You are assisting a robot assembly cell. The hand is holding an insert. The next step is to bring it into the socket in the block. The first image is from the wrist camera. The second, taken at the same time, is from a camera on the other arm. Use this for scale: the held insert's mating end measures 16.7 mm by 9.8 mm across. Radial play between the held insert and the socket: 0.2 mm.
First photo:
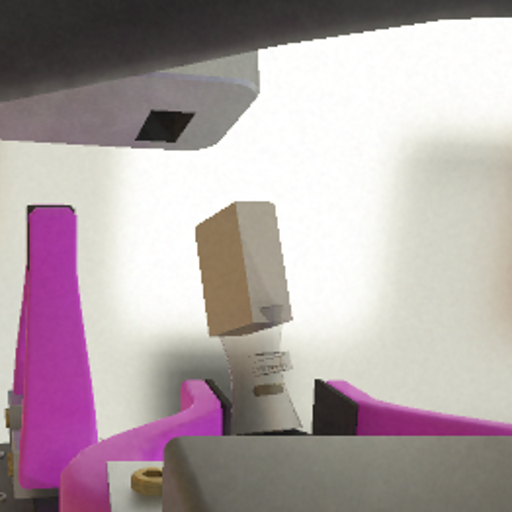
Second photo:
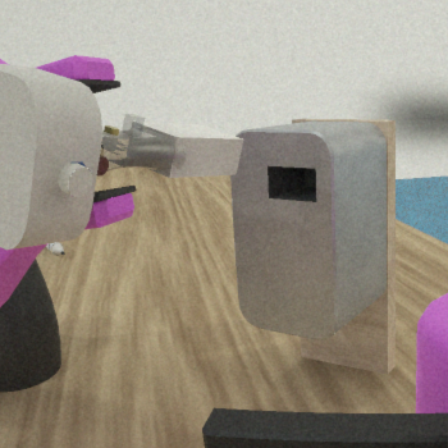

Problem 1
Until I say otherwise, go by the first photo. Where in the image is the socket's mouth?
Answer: (164, 127)
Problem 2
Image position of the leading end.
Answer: (232, 214)
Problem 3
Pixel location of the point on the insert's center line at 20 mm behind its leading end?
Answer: (245, 304)
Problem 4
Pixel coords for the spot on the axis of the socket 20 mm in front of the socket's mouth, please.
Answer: (164, 211)
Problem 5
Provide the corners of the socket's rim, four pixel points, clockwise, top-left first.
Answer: (151, 109), (196, 112), (175, 142), (134, 140)
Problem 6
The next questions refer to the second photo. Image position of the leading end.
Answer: (218, 149)
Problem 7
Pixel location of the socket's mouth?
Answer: (291, 183)
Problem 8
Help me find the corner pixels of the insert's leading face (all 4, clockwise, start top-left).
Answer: (201, 125), (243, 139), (236, 173), (195, 157)
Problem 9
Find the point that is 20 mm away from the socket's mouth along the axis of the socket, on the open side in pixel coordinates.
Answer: (253, 195)
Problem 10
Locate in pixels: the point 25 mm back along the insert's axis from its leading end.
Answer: (151, 148)
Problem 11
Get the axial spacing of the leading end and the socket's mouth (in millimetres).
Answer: 22.6 mm
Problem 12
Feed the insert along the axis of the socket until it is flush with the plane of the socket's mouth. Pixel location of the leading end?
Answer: (264, 141)
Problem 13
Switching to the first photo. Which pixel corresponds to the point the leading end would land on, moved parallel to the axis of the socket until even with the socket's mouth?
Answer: (230, 113)
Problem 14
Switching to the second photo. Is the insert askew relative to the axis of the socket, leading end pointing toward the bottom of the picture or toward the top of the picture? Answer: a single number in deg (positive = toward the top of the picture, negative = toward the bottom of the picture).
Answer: -7
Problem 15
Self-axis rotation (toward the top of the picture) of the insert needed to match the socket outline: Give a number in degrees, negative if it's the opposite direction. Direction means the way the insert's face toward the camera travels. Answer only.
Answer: 13
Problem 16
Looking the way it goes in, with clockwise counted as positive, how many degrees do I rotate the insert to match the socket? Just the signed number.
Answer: -13
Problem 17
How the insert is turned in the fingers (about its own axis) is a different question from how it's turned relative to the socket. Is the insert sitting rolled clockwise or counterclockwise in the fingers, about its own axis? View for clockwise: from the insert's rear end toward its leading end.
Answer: Clockwise
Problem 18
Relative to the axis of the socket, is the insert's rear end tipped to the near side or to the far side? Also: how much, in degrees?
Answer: Far side, 1°
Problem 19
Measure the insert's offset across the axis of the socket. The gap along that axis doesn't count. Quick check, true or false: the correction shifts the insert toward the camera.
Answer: True
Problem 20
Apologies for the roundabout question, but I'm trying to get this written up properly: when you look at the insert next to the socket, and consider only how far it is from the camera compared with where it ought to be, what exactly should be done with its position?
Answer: Move it closer to the camera
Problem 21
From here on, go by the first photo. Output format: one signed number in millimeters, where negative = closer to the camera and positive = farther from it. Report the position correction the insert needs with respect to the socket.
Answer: 5.0
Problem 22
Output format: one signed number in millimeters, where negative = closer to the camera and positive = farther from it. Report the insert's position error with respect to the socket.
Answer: -5.0
